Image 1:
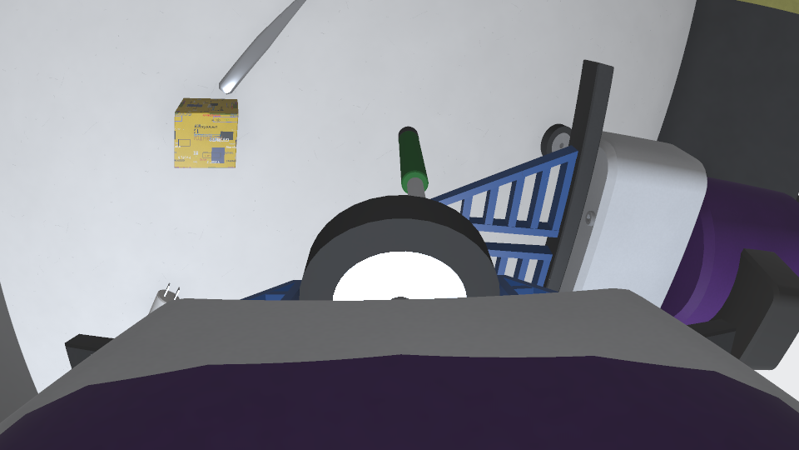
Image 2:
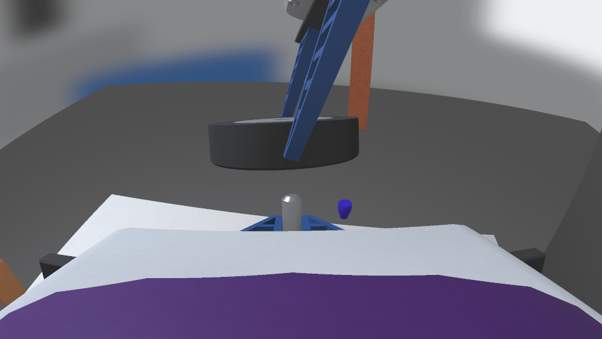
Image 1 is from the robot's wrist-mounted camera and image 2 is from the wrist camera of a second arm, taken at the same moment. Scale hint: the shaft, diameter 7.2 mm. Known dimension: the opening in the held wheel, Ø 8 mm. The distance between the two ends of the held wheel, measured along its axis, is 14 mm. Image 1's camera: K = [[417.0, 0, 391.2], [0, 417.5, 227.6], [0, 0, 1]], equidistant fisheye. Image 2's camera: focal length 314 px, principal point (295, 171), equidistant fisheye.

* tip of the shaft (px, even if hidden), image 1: (423, 249)
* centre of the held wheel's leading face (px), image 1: (398, 277)
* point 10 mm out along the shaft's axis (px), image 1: (426, 266)
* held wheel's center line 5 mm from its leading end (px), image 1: (399, 287)
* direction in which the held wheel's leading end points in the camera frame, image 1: [-0.01, -0.50, 0.87]
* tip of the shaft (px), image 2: (291, 195)
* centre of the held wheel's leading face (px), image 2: (284, 156)
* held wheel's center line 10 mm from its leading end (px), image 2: (283, 129)
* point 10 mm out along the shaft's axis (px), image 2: (291, 168)
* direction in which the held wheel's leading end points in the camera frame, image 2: [0.04, 0.98, 0.20]
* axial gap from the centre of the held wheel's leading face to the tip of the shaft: 13.2 mm
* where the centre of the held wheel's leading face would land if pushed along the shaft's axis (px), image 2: (285, 189)
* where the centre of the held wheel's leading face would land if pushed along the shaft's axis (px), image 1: (398, 254)
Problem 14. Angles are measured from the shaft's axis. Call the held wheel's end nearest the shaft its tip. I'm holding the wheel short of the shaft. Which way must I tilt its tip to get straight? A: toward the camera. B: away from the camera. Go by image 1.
B
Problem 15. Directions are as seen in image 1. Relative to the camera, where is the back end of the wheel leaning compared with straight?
Away from the camera
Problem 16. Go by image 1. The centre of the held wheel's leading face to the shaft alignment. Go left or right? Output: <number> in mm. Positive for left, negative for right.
-8.5
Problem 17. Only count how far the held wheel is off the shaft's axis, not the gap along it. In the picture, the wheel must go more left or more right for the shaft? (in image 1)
More right
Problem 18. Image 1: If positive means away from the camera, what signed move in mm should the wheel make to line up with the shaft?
-1.2 mm
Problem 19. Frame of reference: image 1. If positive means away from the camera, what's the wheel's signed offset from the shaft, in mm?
+1.2 mm
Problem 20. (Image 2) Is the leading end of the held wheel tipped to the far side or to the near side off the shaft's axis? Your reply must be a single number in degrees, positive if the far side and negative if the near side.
+0.5
